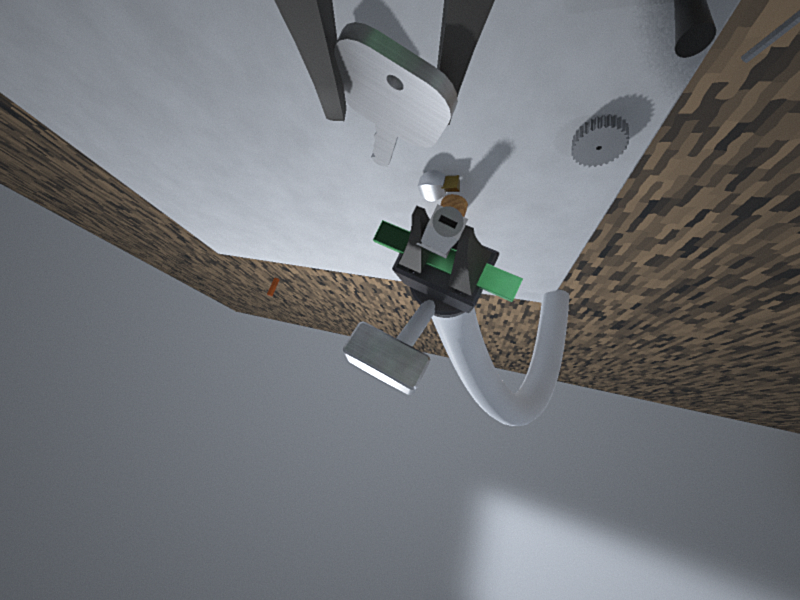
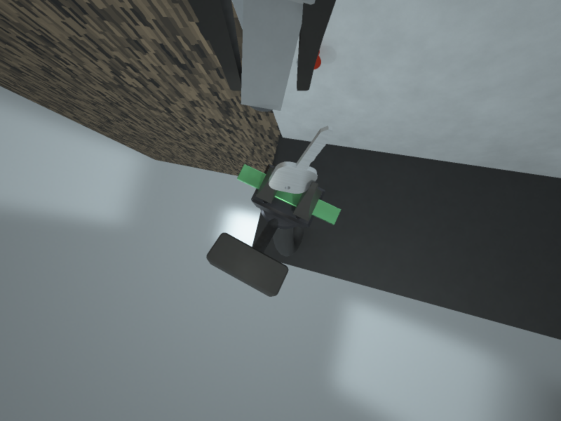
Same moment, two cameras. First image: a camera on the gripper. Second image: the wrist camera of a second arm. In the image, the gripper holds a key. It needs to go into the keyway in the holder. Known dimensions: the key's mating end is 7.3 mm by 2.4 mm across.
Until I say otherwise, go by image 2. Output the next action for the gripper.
Swing the key's tail end 8° right and 7° to the far side, pivoting on its tip. Move the key 31.3 mm left and 13.4 mm to the near side. Then guide it straight in.

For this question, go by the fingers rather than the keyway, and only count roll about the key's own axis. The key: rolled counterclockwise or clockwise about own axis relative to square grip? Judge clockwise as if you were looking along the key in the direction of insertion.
Clockwise

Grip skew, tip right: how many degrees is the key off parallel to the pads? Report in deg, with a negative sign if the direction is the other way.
9
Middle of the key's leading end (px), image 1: (379, 161)
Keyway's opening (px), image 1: (448, 221)
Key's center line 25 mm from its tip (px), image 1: (385, 133)
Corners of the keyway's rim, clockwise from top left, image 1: (441, 214), (458, 222), (454, 229), (438, 221)
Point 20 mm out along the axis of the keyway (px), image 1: (458, 205)
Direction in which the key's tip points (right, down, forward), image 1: [-0.14, -0.12, 0.98]
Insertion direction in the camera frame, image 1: [-0.03, 0.04, 1.00]
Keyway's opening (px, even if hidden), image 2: (261, 97)
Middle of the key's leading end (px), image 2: (330, 128)
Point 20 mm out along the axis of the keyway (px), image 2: (257, 134)
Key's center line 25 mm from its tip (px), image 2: (306, 160)
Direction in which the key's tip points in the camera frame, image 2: [0.35, -0.42, -0.84]
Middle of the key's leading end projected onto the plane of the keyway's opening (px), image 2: (343, 104)
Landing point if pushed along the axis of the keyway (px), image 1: (381, 177)
